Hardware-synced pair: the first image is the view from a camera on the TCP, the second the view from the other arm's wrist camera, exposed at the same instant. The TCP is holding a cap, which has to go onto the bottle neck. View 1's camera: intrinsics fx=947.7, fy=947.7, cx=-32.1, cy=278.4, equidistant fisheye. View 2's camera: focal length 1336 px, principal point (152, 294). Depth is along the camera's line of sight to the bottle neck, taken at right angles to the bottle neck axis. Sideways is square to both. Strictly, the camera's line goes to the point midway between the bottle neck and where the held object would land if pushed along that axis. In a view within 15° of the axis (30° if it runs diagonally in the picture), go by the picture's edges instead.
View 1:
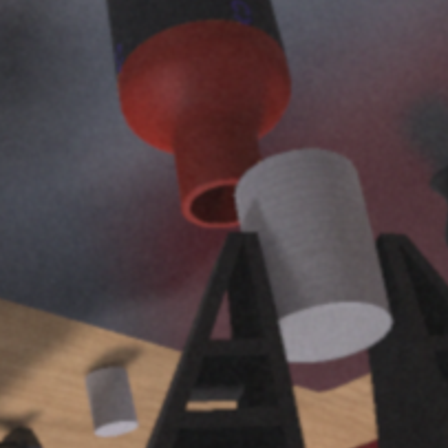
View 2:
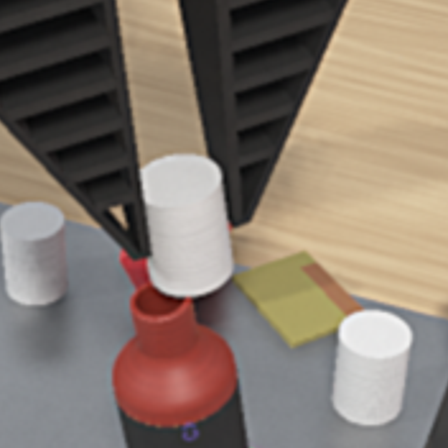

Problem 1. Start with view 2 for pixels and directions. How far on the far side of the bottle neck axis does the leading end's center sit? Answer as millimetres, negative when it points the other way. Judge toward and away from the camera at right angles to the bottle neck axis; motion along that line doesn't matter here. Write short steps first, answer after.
View 2: leading end at (191, 269), bottle neck at (160, 299)
View 1: leading end at (296, 185), bottle neck at (225, 204)
Let g be the gap along the axis, d the offset away from view 2's camera, and s the offset to the right in view 2
s ≈ 7.3 mm
In view 2 it looks 4.7 mm out along the axis: 0.76 g + 0.65 d - 0.01 s = 4.7
In view 1 it looks -1.1 mm out along the axis: 0.85 g - 0.45 d + 0.28 s = -1.1
Solving: g = 0.1 mm, d = 7.2 mm
Final answer: 7.2
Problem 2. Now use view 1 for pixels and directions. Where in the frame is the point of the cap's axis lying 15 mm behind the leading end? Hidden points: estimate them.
(316, 282)
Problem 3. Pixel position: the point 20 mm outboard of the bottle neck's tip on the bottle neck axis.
(246, 335)
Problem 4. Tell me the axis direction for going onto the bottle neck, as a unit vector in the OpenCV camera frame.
[0.00, -0.88, 0.48]
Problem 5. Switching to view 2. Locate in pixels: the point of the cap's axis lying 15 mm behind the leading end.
(182, 210)
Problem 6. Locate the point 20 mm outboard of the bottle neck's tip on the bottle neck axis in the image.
(145, 220)
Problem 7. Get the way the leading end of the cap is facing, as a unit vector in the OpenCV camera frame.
[0.15, 0.75, 0.64]
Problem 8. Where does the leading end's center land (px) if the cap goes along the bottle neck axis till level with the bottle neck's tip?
(191, 270)
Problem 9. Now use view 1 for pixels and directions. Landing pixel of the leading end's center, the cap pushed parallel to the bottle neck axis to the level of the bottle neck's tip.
(296, 184)
